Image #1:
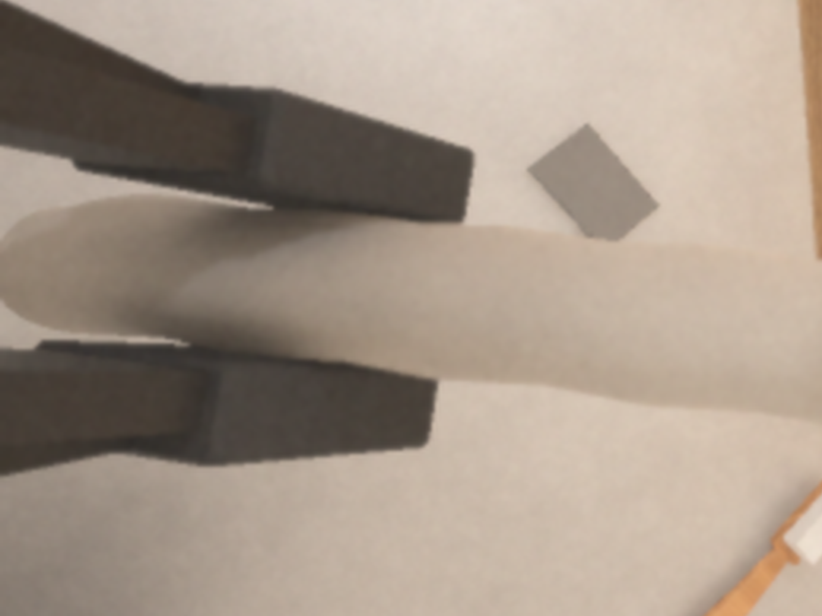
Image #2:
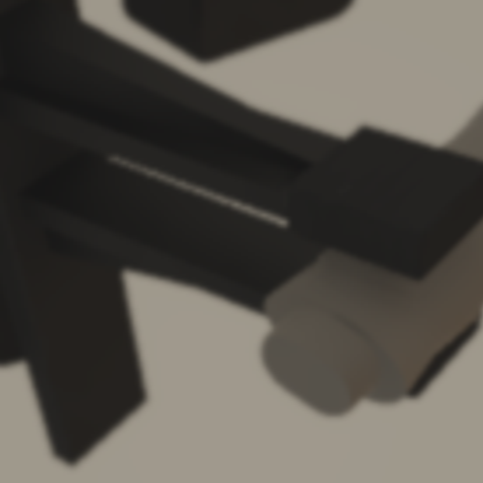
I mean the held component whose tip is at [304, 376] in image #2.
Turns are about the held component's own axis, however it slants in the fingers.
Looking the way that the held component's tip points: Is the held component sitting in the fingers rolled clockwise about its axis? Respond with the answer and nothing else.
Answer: no

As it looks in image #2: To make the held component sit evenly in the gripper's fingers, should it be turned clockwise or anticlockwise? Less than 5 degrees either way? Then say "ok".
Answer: anticlockwise

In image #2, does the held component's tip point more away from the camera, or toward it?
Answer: toward

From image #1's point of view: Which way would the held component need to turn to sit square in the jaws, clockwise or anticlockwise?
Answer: clockwise
